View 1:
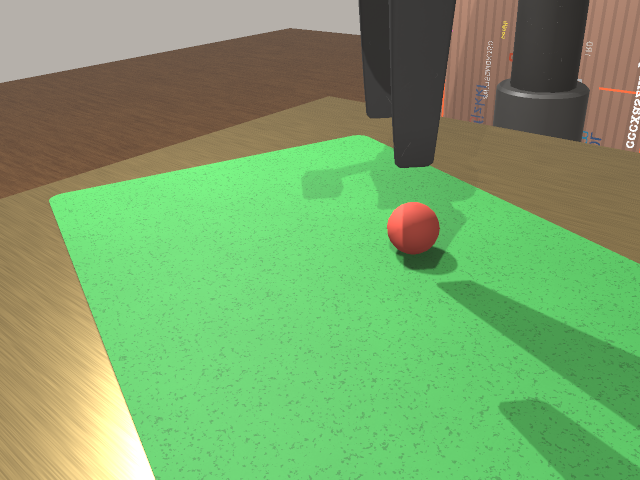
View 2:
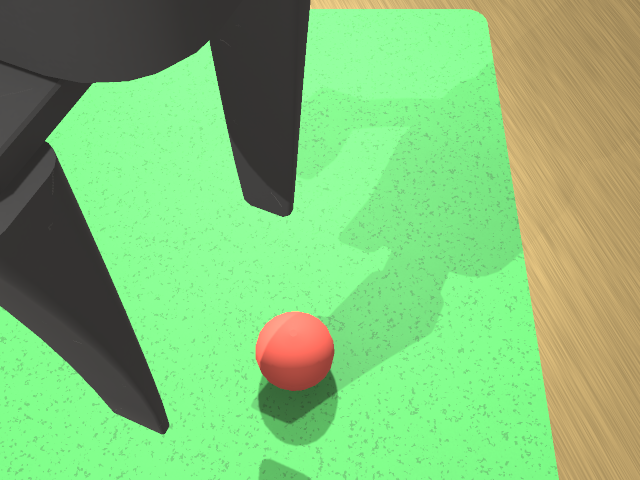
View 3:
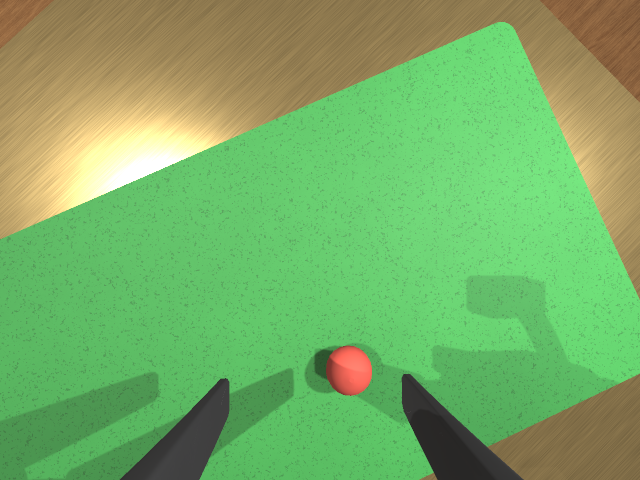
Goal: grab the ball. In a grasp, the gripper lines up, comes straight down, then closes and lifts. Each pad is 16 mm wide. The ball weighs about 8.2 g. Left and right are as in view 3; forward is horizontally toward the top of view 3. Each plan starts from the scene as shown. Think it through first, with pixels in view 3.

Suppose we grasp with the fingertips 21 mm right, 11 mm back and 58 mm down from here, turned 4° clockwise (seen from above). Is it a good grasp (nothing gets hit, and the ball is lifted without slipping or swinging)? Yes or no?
Open fingertips: (289, 362) and (407, 367)
Their height above the table: 17 mm
Way in: clear.
The fingers overlap it by 12 mm from their tips.
Width at the pads: 28 mm
Once gripped, the pads press on it about 10° from head-on.
Weight: about 8.2 g
Center of mass: (348, 369), 4 mm horizontally from the middle of where it's gripped
The pads can hold that.
Answer: Yes

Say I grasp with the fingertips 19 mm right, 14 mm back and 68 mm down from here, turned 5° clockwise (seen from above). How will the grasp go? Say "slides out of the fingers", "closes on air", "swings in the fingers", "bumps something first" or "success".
Open fingertips: (287, 359) and (399, 366)
Their height above the table: 7 mm
Way in: clear.
The fingers overlap it by 23 mm from their tips.
Width at the pads: 29 mm
Once gripped, the pads press on it head-on.
Weight: about 8.2 g
Center of mass: (348, 369), 1 mm horizontally from the middle of where it's gripped
The pads can hold that.
Answer: success

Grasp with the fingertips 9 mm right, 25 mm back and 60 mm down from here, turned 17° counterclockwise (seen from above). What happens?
Open fingertips: (274, 402) and (385, 365)
Their height above the table: 15 mm
Way in: clear.
The fingers overlap it by 15 mm from their tips.
Width at the pads: 29 mm
Once gripped, the pads press on it head-on.
Weight: about 8.2 g
Center of mass: (348, 369), 5 mm horizontally from the middle of where it's gripped
The pads can hold that.
Answer: It's held firmly, and lifts cleanly.

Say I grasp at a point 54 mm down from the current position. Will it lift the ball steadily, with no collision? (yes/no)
Open fingertips: (254, 351) and (376, 348)
Their height above the table: 21 mm
Way in: clear.
The fingers overlap it by 6 mm from their tips.
They only catch its edge, so the first finger pushes it aside.
Answer: no
